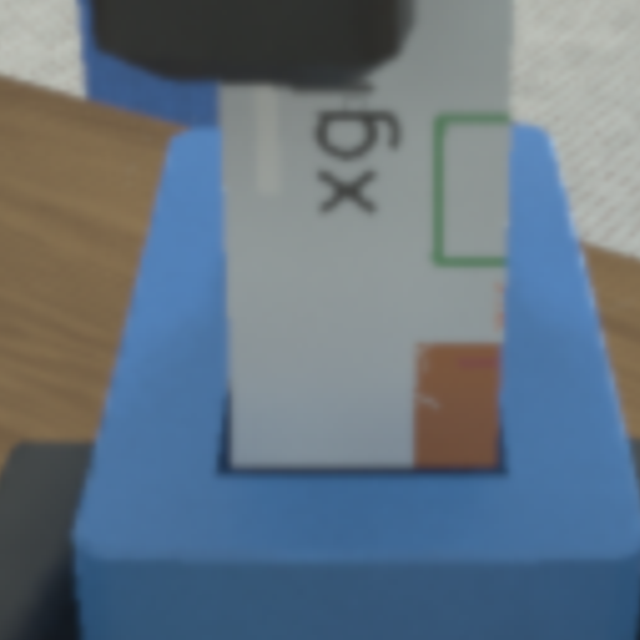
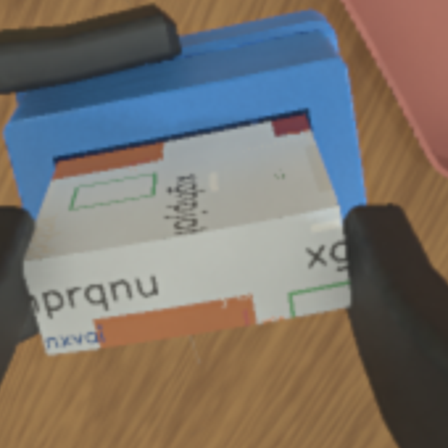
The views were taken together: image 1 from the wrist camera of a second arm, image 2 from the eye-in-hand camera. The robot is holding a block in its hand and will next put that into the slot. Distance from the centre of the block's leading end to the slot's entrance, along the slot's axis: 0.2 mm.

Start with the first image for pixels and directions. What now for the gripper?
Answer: It's lined up and straight, so push it straight in.
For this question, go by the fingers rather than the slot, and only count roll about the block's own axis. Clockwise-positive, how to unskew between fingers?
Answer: +11°
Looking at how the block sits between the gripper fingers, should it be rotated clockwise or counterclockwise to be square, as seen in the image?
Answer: Clockwise
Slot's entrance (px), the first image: (362, 293)
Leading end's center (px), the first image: (364, 290)
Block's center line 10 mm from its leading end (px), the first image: (364, 142)
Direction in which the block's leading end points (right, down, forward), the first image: [0.08, 0.92, 0.38]
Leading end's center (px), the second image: (188, 180)
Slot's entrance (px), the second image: (188, 179)
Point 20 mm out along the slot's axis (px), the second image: (188, 235)
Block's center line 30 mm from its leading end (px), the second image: (188, 273)
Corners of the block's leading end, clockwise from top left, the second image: (58, 162), (304, 114), (317, 197), (78, 240)
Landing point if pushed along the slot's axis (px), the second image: (188, 180)
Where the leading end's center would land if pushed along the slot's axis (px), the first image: (364, 293)
